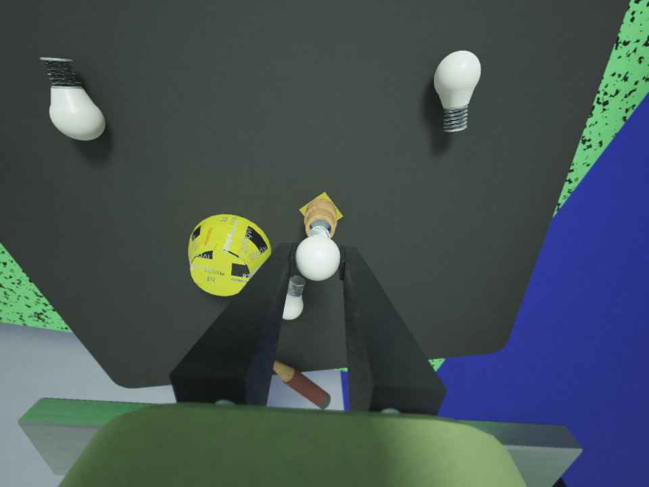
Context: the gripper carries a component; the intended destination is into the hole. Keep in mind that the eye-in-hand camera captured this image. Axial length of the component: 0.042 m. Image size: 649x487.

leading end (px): (319, 235)
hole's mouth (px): (320, 229)
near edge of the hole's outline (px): (320, 219)
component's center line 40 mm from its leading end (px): (317, 267)
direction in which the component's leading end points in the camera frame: [0.01, -0.44, 0.90]
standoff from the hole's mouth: 0.009 m
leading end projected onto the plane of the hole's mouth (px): (319, 229)
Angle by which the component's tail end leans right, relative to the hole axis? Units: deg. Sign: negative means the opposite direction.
0.0
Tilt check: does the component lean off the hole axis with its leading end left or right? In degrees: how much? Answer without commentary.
0.0°
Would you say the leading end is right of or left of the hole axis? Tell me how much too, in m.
0.000 m
